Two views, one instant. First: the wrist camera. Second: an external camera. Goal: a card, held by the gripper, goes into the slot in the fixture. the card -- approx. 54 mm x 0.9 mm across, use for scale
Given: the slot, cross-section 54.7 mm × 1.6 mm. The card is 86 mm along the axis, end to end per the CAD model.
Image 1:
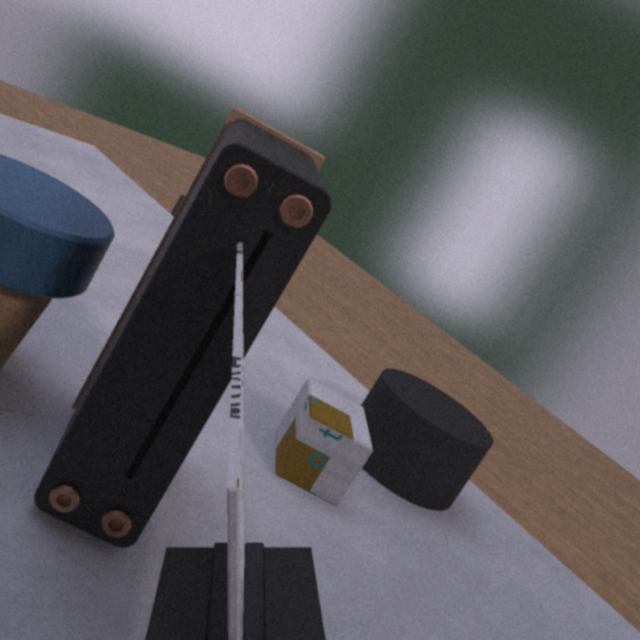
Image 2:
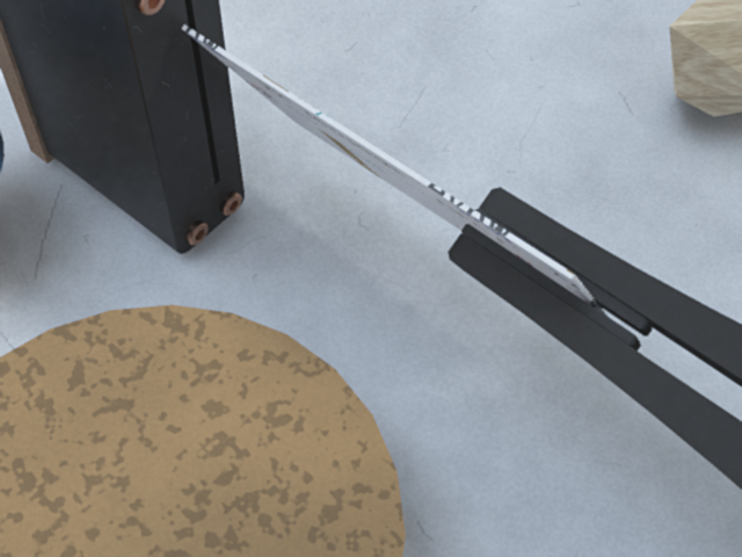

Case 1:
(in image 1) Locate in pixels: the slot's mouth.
x=195, y=359
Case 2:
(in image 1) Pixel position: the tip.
x=240, y=388
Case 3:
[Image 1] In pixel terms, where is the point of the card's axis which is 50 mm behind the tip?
x=238, y=543
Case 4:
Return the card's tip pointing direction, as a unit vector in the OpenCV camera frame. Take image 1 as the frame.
[-0.01, -0.22, 0.98]
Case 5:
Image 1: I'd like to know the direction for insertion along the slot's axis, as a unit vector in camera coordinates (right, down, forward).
[0.00, -0.24, 0.97]
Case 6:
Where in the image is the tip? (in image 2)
x=245, y=78
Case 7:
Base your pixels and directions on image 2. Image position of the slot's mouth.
x=203, y=98
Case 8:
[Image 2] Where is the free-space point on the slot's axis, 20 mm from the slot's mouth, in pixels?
x=276, y=148
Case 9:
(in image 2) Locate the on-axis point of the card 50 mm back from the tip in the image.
x=437, y=202
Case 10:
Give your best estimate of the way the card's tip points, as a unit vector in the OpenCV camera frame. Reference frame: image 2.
[-0.76, -0.53, 0.38]
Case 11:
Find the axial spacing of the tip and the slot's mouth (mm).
2.5 mm
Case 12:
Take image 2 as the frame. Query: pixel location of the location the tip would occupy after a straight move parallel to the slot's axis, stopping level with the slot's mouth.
x=236, y=72
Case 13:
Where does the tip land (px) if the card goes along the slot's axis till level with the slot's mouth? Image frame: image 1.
x=241, y=382
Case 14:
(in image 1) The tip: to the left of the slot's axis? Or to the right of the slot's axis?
right
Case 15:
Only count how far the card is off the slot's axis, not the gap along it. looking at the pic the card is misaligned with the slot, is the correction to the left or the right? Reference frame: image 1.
to the left
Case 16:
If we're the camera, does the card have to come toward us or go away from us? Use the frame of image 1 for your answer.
toward us
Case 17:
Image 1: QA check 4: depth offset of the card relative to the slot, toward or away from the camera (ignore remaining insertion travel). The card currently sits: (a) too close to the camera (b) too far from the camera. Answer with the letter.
b
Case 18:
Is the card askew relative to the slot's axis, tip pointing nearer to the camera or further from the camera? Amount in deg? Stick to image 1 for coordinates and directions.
further, 1°
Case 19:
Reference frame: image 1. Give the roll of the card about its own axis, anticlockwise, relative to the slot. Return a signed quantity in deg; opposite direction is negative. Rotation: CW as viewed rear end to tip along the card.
29
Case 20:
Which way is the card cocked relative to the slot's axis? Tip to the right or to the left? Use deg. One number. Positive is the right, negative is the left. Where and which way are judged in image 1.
-1
